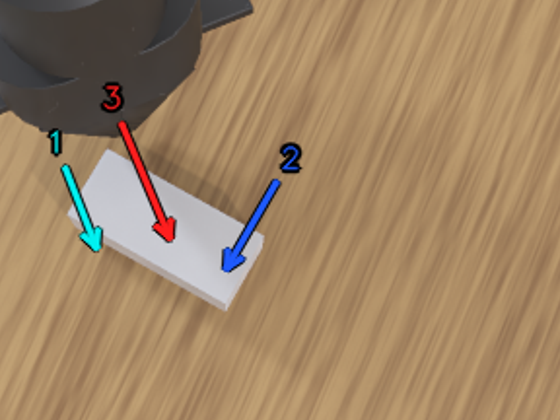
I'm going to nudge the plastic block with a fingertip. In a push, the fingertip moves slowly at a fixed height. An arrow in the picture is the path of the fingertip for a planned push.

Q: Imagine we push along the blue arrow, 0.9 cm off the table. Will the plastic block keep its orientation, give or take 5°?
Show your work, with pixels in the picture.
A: The push goes from [276, 182] to [226, 268].
In the picture, it goes mostly down.
The center of mass is at [167, 231].
The push's line passes right of the center of mass.
Pushing down, right of the center of mass, turns it clockwise.
Answer: No.
